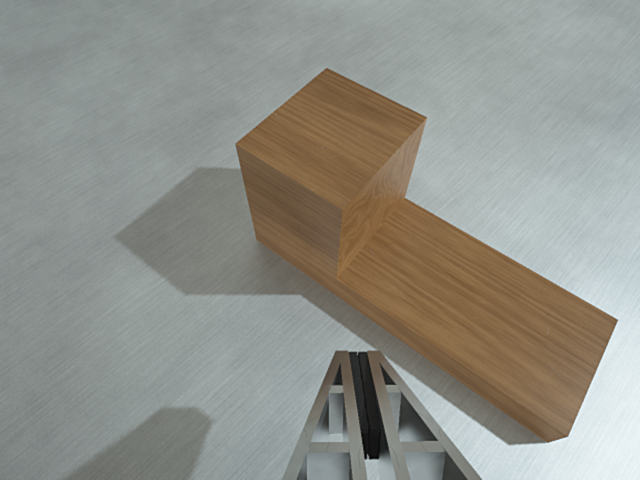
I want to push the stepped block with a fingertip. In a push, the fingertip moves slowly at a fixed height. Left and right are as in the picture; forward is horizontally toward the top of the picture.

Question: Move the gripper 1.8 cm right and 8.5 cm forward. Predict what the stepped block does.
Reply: It slides along with almost no turn.

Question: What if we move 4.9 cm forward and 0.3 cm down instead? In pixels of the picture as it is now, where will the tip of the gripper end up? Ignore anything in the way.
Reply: (349, 208)

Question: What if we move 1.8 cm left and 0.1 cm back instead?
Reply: (283, 368)
